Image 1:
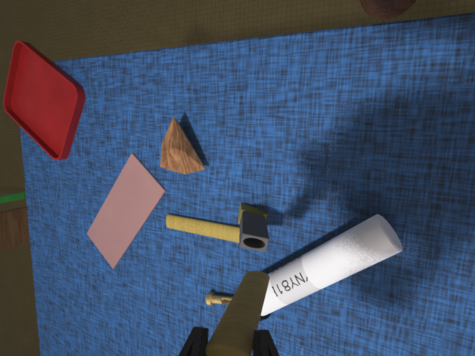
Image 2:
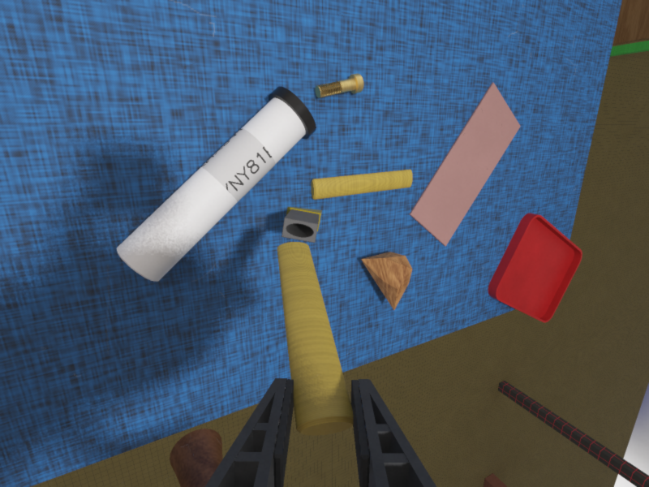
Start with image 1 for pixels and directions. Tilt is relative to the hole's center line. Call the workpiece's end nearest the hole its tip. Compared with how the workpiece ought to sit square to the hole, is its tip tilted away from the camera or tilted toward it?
Away from the camera
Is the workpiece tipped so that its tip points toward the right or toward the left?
Its tip points toward the right.
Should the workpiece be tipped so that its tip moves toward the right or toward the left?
Its tip should move toward the left.
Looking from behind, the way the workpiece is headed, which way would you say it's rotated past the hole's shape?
Counterclockwise.
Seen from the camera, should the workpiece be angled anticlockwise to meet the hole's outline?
No
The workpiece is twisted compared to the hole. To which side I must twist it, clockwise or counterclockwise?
Clockwise
